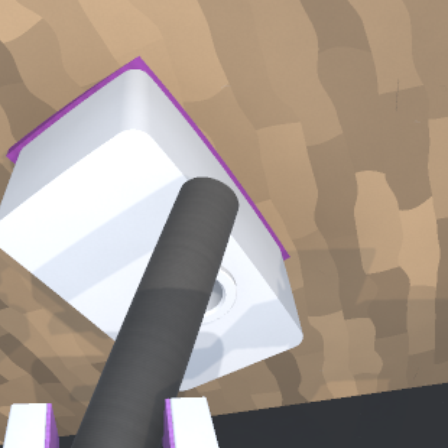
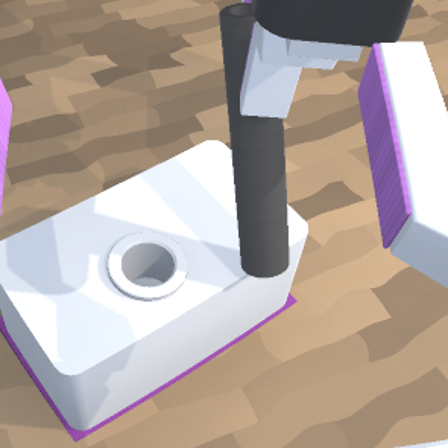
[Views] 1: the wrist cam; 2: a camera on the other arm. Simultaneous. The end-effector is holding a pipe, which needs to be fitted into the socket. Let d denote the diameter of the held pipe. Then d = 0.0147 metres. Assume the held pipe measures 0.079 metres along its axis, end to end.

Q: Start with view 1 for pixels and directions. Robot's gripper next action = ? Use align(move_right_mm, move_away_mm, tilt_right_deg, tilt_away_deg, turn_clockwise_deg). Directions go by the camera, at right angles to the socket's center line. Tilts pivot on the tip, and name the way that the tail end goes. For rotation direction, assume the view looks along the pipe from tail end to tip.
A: align(-6.7, 34.8, 20, -6, 0)
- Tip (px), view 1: (208, 200)
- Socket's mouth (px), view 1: (195, 296)
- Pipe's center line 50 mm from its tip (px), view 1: (142, 375)
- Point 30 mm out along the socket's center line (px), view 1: (202, 379)
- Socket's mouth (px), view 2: (147, 262)
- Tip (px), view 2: (265, 263)
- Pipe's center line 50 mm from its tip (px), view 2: (255, 113)
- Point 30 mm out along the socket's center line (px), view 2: (149, 199)
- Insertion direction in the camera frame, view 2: [-0.07, 0.76, 0.64]
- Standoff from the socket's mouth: 2.7 mm
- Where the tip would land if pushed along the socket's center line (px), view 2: (263, 268)
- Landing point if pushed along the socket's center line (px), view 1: (207, 194)

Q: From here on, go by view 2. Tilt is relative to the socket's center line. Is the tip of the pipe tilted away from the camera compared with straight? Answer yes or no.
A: no

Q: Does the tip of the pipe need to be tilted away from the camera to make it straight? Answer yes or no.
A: yes
